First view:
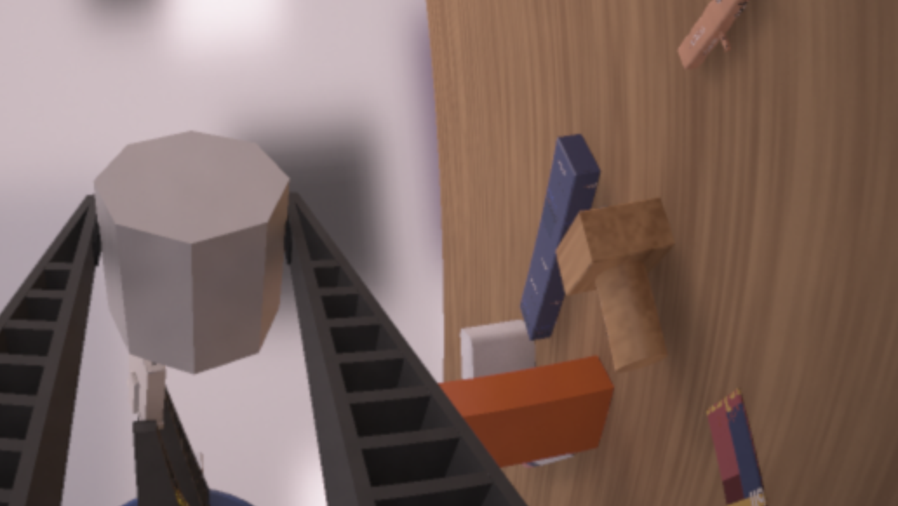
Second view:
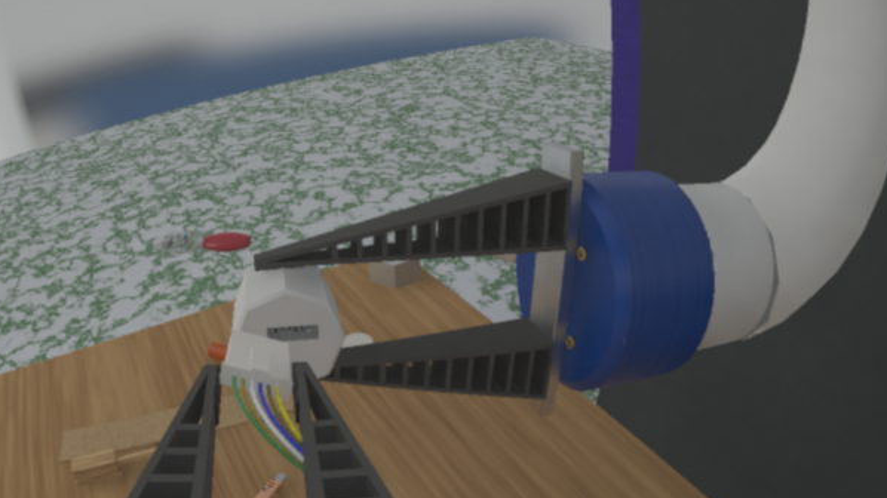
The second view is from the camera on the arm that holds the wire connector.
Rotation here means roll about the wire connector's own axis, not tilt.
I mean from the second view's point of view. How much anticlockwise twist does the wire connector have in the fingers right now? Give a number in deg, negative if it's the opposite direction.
-17
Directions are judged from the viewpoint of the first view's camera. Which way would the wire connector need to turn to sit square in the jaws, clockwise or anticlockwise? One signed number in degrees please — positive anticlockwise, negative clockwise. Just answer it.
-17
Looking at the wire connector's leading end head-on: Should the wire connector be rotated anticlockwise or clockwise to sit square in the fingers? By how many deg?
17° clockwise
